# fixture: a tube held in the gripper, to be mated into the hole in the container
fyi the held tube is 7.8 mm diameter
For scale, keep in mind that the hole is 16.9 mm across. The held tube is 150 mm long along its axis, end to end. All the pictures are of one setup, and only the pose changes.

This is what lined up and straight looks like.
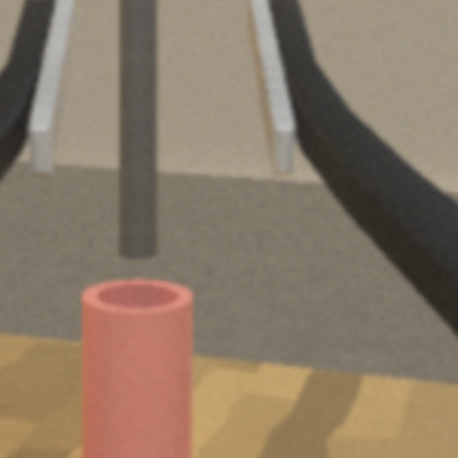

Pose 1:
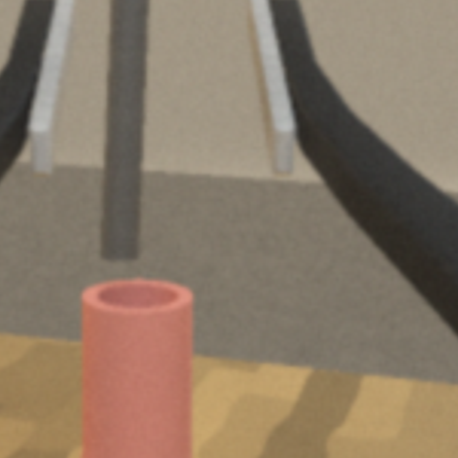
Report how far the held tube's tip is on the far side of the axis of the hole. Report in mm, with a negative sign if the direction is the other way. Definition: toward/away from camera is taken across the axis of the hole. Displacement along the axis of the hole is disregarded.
-2.1
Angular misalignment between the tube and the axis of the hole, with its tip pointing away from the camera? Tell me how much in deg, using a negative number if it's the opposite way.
-3
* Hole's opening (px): (137, 295)
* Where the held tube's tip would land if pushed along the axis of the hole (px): (119, 298)

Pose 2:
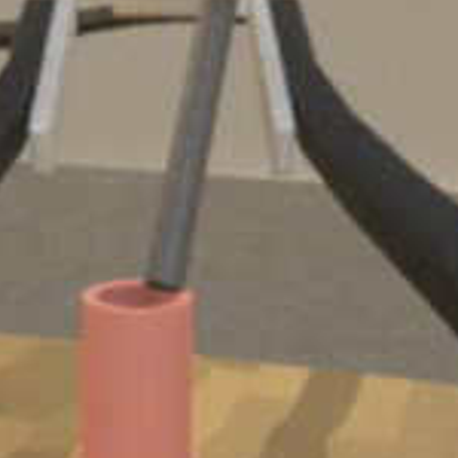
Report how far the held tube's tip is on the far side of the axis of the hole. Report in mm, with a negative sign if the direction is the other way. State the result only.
-15.6
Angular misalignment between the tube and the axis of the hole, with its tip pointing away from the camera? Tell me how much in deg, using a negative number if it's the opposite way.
-31
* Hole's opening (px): (137, 295)
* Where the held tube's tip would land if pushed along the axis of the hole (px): (163, 319)
